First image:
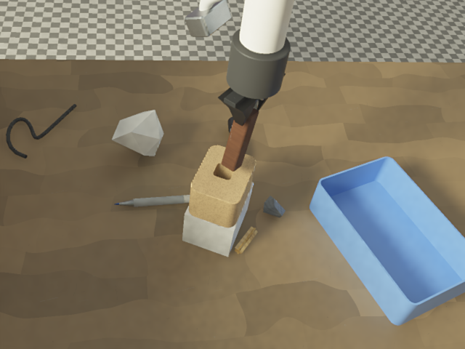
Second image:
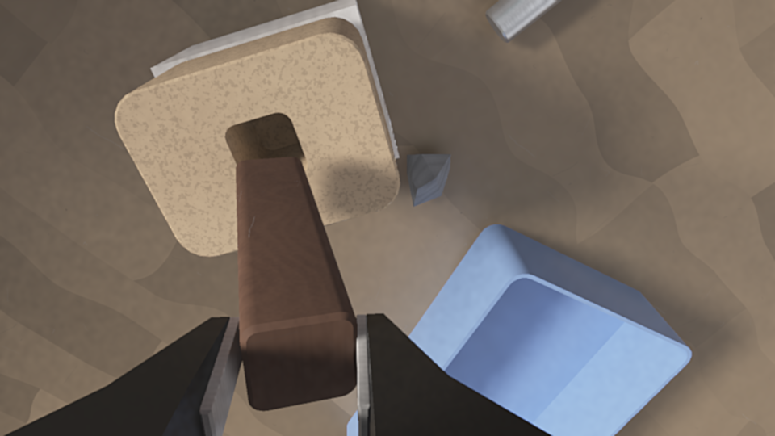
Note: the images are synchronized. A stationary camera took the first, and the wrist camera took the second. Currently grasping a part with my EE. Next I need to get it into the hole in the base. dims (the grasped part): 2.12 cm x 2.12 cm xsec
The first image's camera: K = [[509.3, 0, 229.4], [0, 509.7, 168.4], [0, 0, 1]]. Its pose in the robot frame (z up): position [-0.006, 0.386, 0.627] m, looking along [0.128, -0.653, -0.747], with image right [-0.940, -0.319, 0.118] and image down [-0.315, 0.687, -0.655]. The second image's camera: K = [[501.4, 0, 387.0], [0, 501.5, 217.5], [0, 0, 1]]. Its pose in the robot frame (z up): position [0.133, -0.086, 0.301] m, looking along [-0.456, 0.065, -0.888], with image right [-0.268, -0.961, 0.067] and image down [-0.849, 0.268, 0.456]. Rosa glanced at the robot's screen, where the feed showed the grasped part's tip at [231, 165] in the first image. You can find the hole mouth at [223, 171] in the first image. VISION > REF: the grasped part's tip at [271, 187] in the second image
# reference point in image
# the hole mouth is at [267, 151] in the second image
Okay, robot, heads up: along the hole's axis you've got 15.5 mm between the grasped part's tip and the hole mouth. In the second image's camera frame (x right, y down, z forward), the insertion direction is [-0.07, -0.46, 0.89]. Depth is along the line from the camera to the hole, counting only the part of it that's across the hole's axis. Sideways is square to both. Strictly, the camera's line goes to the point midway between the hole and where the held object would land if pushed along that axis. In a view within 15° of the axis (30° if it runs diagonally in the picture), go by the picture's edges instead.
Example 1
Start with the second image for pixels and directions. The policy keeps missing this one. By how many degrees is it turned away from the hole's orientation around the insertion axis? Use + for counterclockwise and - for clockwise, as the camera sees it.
-17°

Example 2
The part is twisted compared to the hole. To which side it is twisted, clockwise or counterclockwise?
Clockwise

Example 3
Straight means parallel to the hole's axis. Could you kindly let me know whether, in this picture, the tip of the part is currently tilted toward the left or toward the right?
The tip is tilted toward the left.

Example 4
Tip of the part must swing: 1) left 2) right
2

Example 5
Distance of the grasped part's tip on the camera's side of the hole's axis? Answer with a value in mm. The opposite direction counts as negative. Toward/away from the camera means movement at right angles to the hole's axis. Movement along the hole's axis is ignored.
-5.3

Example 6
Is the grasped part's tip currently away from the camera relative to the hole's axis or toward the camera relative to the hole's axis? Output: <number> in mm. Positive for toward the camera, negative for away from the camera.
-5.3

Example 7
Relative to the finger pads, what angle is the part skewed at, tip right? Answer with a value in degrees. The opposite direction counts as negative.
-12
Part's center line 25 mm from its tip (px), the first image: [235, 149]
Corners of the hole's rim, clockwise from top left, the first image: [218, 162], [235, 167], [229, 180], [212, 174]
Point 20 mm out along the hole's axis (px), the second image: [257, 172]
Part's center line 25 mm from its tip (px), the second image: [277, 221]
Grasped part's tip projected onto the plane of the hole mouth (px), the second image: [277, 170]
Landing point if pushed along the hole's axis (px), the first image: [229, 172]
